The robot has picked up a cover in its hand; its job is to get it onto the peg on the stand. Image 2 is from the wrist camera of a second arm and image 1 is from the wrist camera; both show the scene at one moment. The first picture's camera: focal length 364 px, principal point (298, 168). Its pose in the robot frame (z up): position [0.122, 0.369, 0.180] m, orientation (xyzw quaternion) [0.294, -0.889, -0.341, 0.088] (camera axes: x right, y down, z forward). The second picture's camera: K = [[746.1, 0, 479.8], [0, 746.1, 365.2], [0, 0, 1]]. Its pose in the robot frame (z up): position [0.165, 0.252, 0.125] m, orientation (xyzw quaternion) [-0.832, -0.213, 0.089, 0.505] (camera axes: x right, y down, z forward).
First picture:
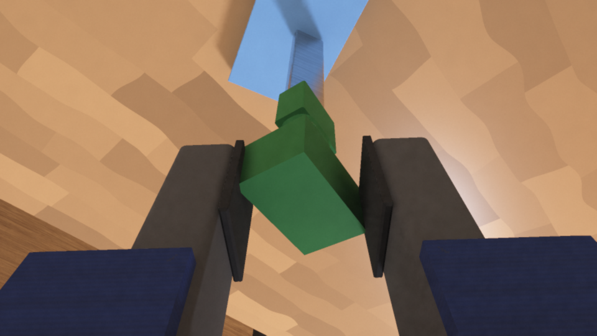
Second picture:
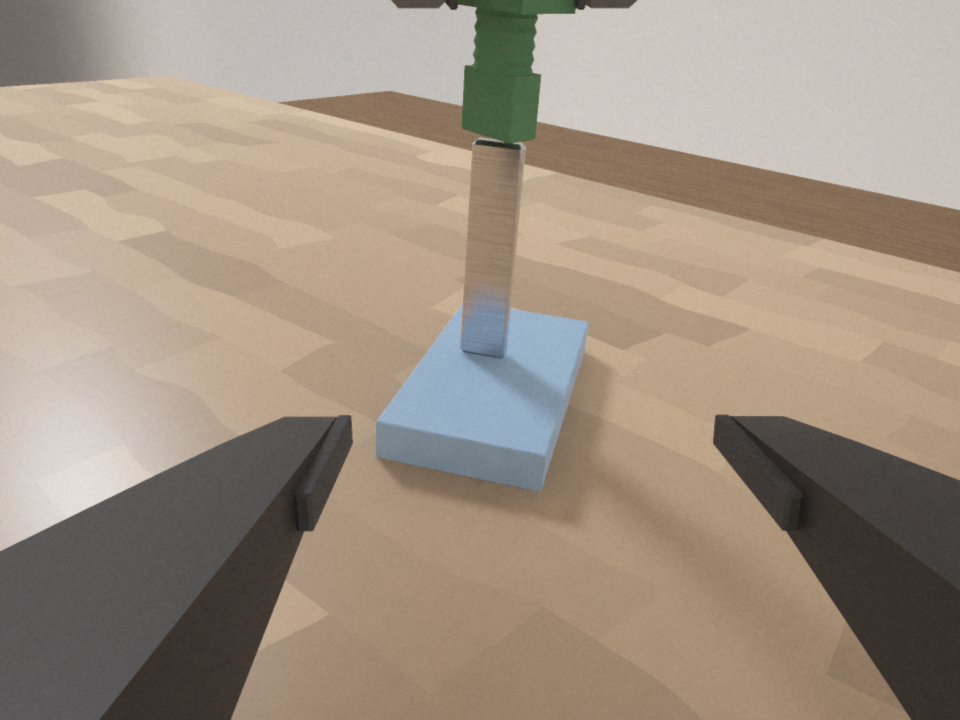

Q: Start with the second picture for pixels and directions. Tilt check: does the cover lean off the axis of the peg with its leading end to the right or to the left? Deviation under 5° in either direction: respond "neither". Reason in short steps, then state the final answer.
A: Leading end at (497, 134)
20 mm back along its center line: (504, 42)
If it were straight, that would be at (504, 42)
The difference has a component of 0.5 px to the left
At about 4.5 px/mm, that's 0.5 / 4.5 = 0.1 mm
Its rear end leans asin(0.1 / 20) = 0° that way
So: neither
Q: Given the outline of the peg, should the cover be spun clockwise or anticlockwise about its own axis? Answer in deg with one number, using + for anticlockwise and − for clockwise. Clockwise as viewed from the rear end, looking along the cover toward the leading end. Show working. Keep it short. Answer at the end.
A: Across its leading end, its midline runs from (484, 136) to (511, 132)
Matched to the peg, that would run from (493, 138) to (502, 130)
So it's rolled about 33° clockwise
So: +33
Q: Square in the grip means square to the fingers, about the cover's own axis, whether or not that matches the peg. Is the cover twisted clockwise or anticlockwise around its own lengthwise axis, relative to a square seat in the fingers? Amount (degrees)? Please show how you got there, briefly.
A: Across its leading end, its midline runs from (484, 136) to (511, 132)
Square in the fingers, that would run from (479, 134) to (515, 134)
So it's rolled about 31° anticlockwise
So: 31° anticlockwise
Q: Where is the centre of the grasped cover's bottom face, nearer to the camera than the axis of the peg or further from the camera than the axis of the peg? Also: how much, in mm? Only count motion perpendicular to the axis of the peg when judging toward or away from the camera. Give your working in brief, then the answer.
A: The second picture: leading end at (497, 134), peg at (499, 140)
The first picture: leading end at (307, 109), peg at (303, 114)
Let g be the gap along the axis, d the offset away from the second picture's camera, and s the offset to the right in the second picture
s ≈ -0.5 mm
In the second picture it looks 1.4 mm out along the axis: 0.98 g + 0.2 d = 1.4
In the first picture it looks -1.6 mm out along the axis: 0.54 g + 0.83 d - 0.13 s = -1.6
Solving: g = 2.1 mm, d = -3.4 mm
So: 3.4 mm nearer
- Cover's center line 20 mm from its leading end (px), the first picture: (306, 151)
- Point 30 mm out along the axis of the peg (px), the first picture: (299, 184)
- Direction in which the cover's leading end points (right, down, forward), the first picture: [0.04, -0.64, 0.76]
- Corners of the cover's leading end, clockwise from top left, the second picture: (460, 128), (487, 125), (536, 139), (509, 144)
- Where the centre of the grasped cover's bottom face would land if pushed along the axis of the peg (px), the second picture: (497, 143)
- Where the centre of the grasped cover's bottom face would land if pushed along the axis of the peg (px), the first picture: (307, 105)
